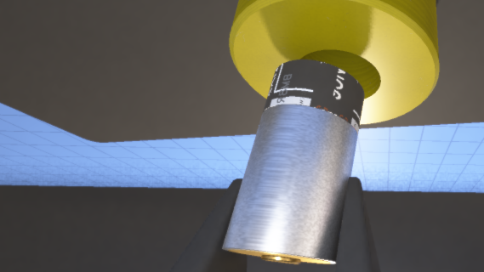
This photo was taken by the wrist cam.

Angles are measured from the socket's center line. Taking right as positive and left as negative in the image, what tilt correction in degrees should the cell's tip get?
-5.4°

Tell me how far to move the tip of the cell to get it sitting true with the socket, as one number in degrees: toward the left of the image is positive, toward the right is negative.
5.4°

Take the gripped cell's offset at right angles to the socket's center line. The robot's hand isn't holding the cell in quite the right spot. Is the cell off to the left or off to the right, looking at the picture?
It's off to the left.

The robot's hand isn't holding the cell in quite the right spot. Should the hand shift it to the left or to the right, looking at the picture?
It should shift it to the right.

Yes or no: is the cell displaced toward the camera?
Yes

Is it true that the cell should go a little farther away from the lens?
Yes

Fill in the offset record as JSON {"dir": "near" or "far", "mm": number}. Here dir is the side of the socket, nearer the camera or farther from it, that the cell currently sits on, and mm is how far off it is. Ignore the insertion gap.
{"dir": "near", "mm": 5.2}

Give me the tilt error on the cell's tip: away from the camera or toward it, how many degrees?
Toward the camera, 2.3°
